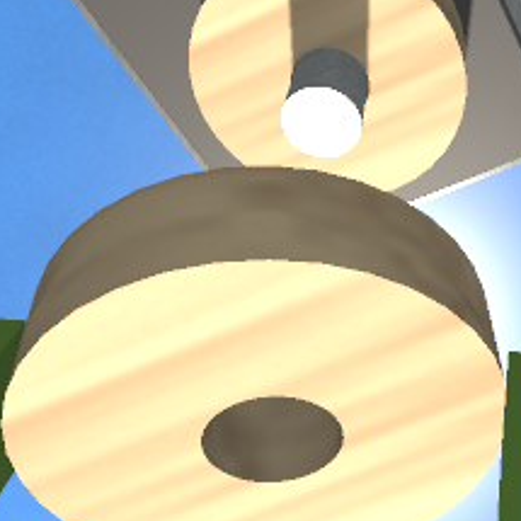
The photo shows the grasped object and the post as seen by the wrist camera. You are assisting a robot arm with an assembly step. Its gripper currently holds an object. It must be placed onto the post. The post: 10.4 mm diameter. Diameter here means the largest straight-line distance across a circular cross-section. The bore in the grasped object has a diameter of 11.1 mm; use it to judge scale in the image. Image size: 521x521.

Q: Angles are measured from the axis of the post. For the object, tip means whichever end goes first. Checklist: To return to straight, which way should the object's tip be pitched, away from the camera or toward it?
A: The tip should be pitched 2° away from the camera.

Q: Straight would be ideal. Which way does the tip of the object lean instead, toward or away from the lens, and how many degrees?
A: Toward the lens, 2°

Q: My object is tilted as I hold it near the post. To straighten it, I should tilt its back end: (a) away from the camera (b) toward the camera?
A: b

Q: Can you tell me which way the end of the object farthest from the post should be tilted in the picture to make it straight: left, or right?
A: Left

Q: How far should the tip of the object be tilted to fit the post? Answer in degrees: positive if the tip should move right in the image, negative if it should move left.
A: +8°

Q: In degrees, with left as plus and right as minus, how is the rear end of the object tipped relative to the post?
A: -8°

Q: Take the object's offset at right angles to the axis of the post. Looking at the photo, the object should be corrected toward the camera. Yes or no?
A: No

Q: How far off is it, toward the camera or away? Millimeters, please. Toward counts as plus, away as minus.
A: +3.6 mm
